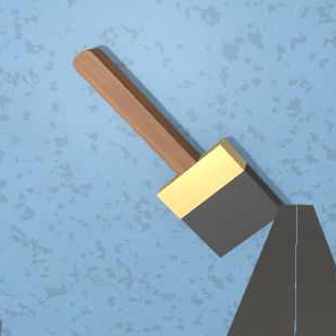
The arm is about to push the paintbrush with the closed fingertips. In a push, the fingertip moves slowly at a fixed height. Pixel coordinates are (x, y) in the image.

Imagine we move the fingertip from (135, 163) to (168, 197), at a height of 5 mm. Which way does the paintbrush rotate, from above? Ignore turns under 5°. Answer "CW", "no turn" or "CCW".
CCW
